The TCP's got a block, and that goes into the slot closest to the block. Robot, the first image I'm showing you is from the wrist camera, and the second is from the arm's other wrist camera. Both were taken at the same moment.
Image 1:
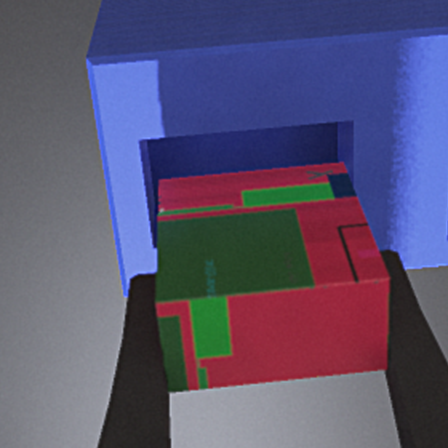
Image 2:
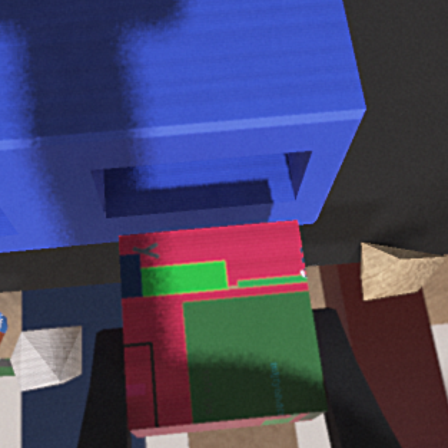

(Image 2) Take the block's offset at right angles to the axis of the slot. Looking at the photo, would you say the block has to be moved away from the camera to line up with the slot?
No

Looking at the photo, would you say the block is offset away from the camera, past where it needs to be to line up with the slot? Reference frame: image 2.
Yes

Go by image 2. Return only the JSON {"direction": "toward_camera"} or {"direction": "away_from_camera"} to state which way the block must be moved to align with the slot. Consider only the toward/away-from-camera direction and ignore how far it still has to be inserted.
{"direction": "toward_camera"}
